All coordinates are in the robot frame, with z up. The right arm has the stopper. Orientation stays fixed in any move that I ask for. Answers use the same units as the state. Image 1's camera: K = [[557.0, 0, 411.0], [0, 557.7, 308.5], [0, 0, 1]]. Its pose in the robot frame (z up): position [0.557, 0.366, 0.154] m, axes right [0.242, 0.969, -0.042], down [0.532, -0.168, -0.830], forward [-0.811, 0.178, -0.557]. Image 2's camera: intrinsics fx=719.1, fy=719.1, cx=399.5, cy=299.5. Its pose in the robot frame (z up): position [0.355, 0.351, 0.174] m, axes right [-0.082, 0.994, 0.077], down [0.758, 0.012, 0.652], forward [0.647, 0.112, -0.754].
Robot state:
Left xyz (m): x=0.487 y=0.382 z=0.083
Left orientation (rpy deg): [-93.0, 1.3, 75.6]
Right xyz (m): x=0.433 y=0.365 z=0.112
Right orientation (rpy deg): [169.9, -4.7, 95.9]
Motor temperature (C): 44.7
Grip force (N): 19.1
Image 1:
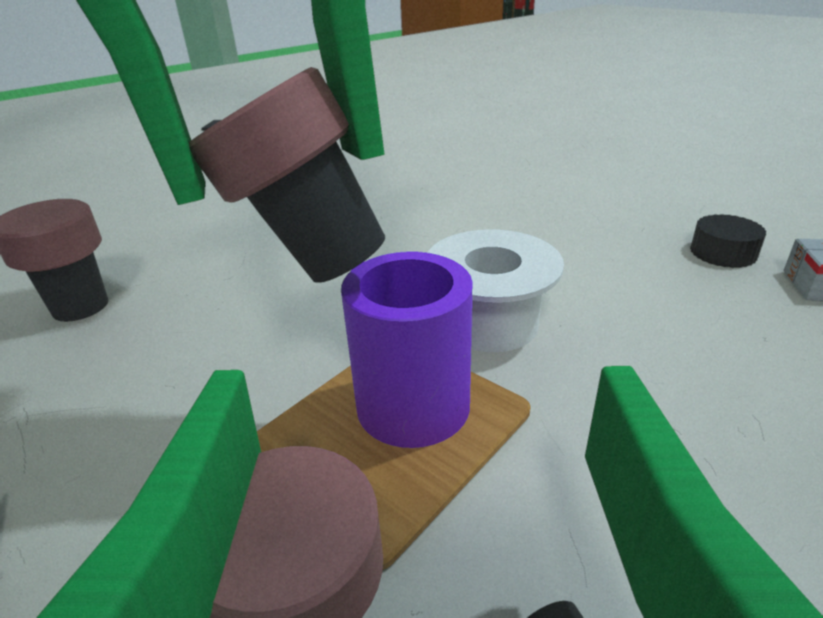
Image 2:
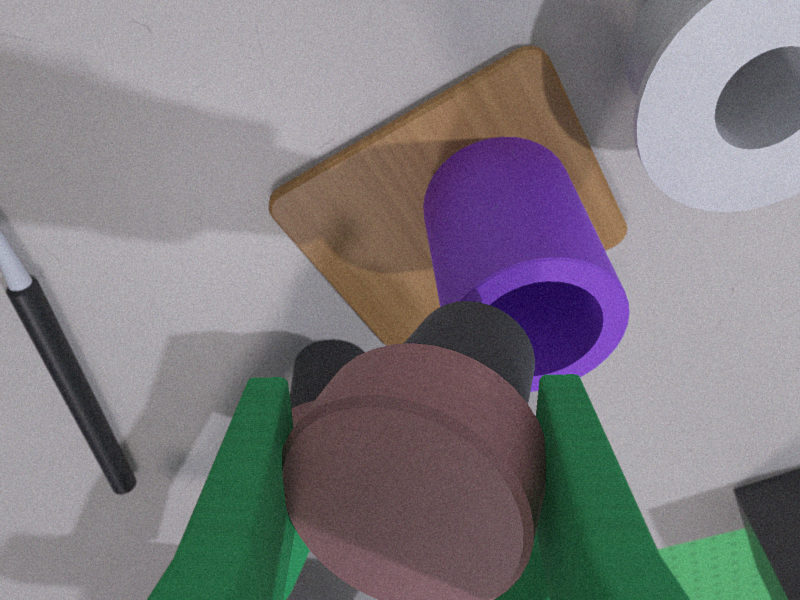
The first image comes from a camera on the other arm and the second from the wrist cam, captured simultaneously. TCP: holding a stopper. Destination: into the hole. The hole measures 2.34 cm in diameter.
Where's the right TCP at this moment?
x=0.433 y=0.365 z=0.112
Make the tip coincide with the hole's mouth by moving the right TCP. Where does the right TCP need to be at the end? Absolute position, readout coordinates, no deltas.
x=0.435 y=0.378 z=0.104
